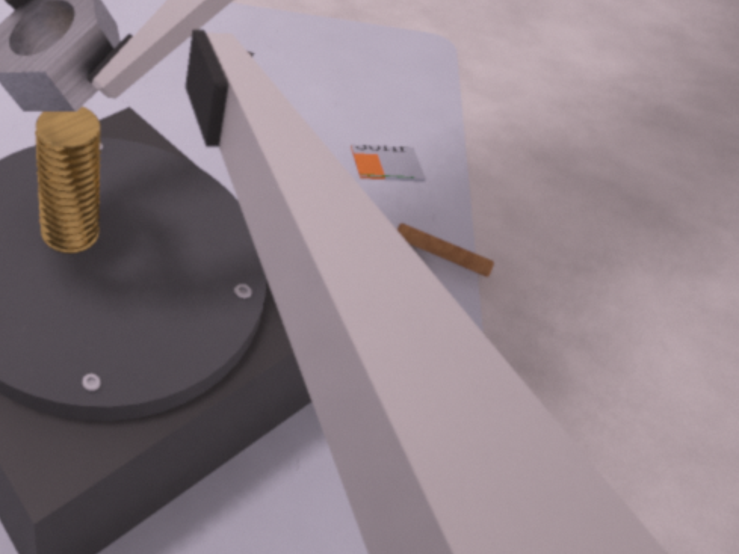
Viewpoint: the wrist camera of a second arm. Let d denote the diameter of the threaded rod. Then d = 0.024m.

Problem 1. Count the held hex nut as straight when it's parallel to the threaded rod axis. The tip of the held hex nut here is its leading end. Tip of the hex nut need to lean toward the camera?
Yes
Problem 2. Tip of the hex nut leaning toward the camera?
No
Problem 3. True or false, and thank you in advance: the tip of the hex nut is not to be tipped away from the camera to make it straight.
True
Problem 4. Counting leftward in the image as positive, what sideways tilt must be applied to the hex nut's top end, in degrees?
-28°
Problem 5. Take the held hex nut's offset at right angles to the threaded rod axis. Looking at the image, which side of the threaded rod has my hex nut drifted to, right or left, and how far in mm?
Right, 1.6 mm
